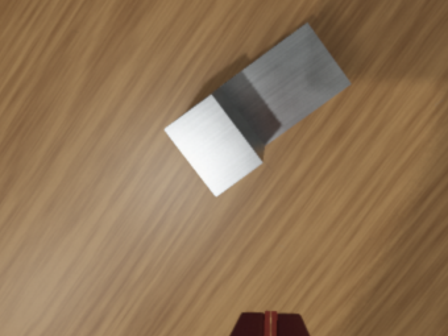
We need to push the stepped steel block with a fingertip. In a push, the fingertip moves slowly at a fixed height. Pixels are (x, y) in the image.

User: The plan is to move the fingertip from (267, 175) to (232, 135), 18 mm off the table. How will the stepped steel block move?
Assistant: It slides, and turns clockwise by about 20° (seen from above).
